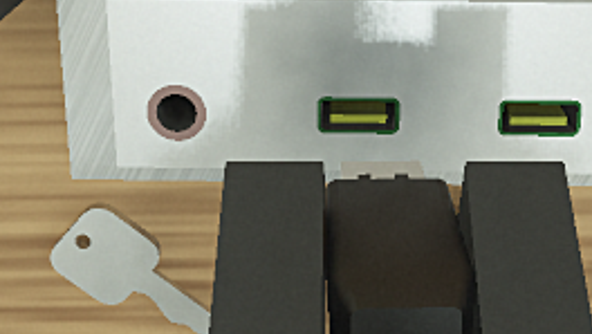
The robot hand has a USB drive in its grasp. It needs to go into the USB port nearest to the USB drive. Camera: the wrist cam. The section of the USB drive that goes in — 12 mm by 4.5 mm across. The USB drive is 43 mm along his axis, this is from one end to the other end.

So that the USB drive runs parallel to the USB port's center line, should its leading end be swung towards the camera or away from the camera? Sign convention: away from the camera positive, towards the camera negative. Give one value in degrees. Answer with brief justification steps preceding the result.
Leading end at [380, 174]
30 mm back along its center line: [396, 278]
If it were straight, that would be at [388, 278]
The difference has a component of 0.8 px away from the camera
At about 7.3 px/mm, that's 0.8 / 7.3 = 0.1 mm
Its rear end leans asin(0.1 / 30) = 0° that way
So: 0
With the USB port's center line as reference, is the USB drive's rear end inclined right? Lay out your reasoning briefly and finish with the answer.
Leading end at [380, 174]
30 mm back along its center line: [396, 278]
If it were straight, that would be at [388, 278]
The difference has a component of 8.6 px right
At about 8.32 px/mm, that's 8.6 / 8.32 = 1.0 mm
Its rear end leans asin(1.0 / 30) = 2° that way, so its leading end points left
So: Yes
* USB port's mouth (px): [358, 115]
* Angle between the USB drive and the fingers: 29°
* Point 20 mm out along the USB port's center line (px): [359, 163]
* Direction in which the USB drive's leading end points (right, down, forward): [-0.03, -0.34, 0.94]
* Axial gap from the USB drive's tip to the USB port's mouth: 24.6 mm
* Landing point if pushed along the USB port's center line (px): [375, 114]
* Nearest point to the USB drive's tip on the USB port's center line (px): [360, 175]
